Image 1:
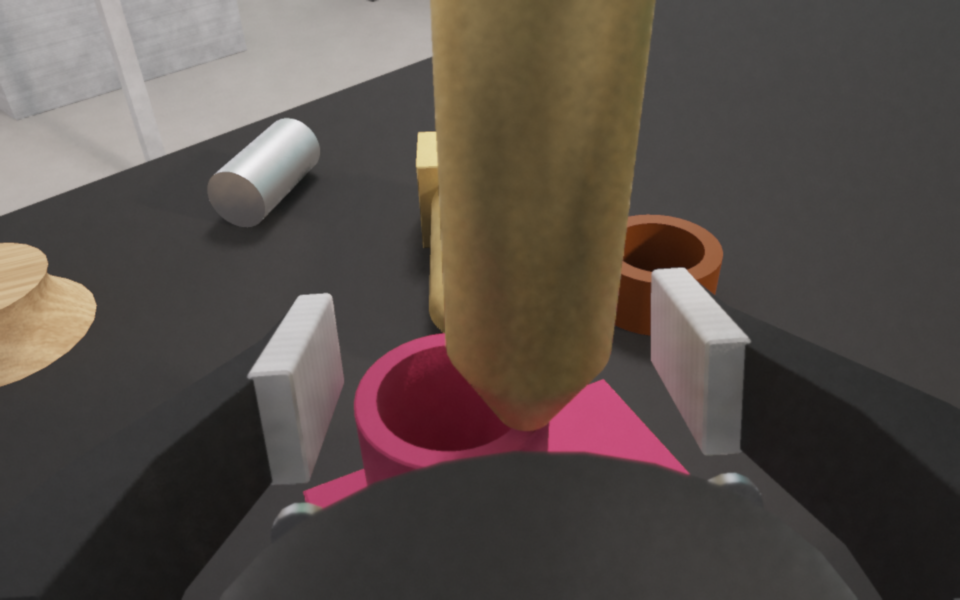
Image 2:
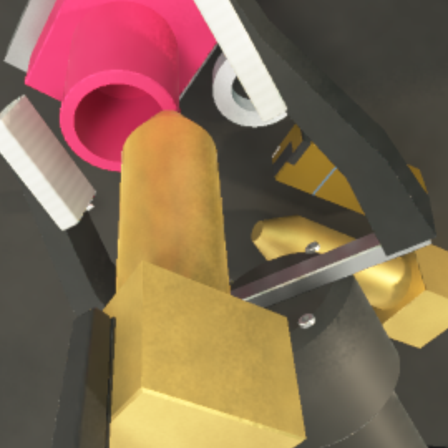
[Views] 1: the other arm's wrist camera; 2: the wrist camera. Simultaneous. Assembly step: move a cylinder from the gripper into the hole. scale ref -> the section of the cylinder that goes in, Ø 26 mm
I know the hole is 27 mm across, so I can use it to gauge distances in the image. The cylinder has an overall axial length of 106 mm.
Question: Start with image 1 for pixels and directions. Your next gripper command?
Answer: Shift the cylinder 12.6 mm left and 6.5 mm to the far side. Then push it straight in.
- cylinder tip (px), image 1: [525, 410]
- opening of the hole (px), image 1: [452, 393]
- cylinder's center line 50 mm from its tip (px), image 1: [536, 136]
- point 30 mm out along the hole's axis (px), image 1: [442, 253]
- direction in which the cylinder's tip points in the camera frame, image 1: [0.01, 0.80, 0.60]
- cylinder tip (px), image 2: [168, 124]
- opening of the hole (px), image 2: [120, 125]
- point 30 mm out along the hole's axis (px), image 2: [115, 194]
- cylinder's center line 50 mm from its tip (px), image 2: [171, 247]
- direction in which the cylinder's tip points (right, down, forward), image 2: [-0.01, -0.79, 0.62]
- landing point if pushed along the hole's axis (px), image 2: [168, 120]
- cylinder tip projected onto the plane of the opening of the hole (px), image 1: [525, 418]
